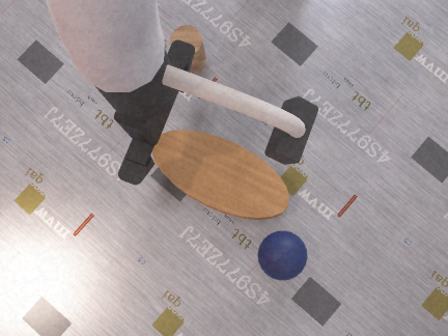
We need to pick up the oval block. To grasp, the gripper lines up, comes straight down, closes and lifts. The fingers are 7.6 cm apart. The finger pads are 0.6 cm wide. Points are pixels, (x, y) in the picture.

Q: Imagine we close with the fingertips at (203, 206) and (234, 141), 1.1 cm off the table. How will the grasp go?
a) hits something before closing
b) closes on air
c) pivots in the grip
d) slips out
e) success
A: e
